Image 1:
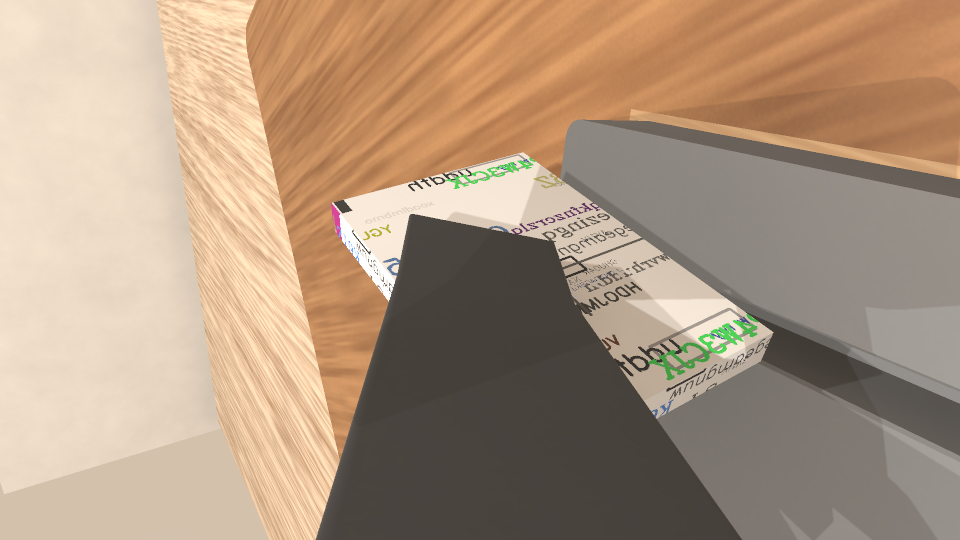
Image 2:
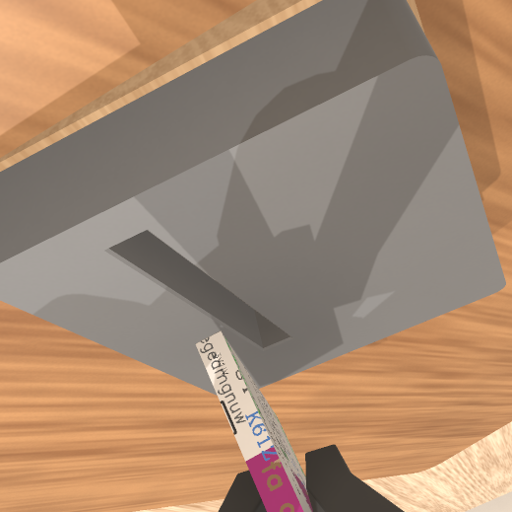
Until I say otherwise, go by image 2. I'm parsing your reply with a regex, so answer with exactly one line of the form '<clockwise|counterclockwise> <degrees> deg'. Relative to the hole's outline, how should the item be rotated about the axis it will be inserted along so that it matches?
counterclockwise 14 deg
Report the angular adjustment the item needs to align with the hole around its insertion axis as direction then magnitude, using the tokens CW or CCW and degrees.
CCW 14
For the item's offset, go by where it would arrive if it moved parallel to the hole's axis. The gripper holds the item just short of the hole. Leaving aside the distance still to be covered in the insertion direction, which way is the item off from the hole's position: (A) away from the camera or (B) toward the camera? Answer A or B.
A
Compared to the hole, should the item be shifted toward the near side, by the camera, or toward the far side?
Toward the near side, 28 mm.
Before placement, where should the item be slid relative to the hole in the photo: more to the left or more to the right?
It should be slid more to the left.
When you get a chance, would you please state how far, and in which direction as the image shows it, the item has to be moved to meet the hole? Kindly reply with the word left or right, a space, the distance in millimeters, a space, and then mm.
left 2 mm
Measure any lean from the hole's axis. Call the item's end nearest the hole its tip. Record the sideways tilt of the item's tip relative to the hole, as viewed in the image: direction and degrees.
Left, 12°
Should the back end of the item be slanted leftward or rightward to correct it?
It should be slanted leftward.
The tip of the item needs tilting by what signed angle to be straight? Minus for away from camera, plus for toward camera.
+3°
